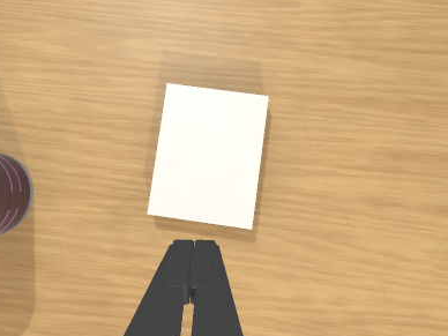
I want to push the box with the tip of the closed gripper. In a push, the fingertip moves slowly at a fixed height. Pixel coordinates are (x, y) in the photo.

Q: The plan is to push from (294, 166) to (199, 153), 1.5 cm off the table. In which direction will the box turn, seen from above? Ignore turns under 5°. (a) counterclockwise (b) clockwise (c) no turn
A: c

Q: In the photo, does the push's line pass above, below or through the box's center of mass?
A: Through it

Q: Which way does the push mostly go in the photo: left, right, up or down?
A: left
